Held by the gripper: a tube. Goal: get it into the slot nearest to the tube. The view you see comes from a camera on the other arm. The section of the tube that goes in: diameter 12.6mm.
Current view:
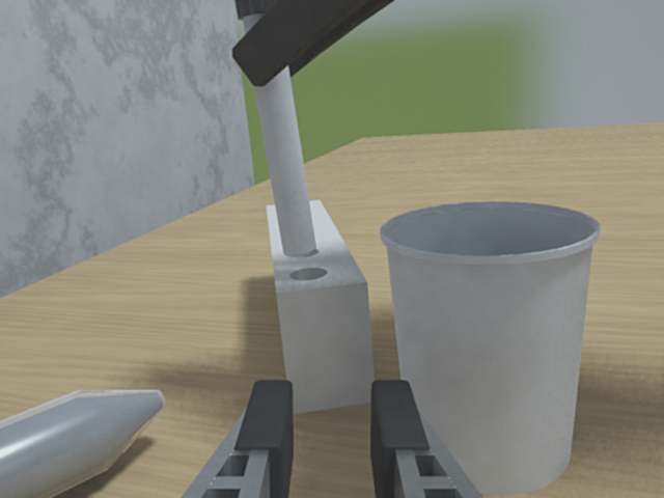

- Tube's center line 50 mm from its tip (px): (277, 115)

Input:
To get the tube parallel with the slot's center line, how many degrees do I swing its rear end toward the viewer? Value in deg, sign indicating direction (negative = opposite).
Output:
1
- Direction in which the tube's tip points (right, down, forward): [0.14, 0.95, 0.26]
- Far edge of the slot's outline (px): (307, 267)
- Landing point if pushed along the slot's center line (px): (302, 275)
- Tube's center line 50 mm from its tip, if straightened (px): (285, 114)
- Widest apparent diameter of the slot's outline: 38 px
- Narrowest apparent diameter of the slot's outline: 12 px
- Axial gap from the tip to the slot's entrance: 9 mm

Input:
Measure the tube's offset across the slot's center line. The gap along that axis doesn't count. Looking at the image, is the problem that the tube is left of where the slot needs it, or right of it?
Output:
It's left of it.

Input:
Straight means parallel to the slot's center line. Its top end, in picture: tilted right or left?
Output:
left
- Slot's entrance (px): (308, 273)
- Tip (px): (300, 252)
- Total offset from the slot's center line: 3 mm
